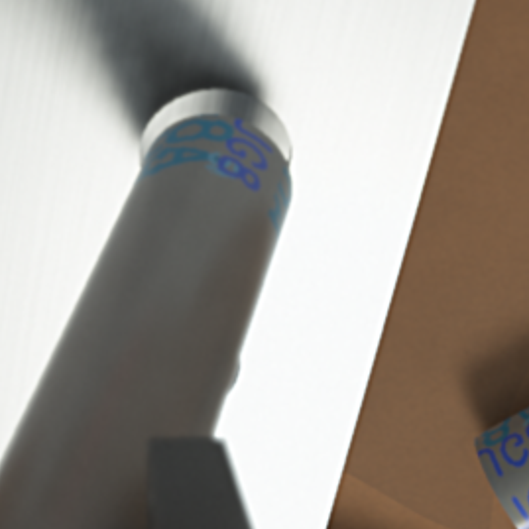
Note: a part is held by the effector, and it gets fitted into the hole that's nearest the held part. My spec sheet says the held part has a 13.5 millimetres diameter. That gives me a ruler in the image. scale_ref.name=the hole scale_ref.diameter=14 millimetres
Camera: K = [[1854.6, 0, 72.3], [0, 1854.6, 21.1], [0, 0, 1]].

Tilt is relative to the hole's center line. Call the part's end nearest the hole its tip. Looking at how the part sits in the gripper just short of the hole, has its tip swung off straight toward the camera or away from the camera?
Its tip has swung 3° away from the camera.

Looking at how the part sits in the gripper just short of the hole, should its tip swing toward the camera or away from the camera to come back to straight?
Its tip should swing 3° toward the camera.

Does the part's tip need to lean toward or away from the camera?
It needs to lean toward the camera.

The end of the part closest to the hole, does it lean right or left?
It leans right.

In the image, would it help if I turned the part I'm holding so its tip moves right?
No
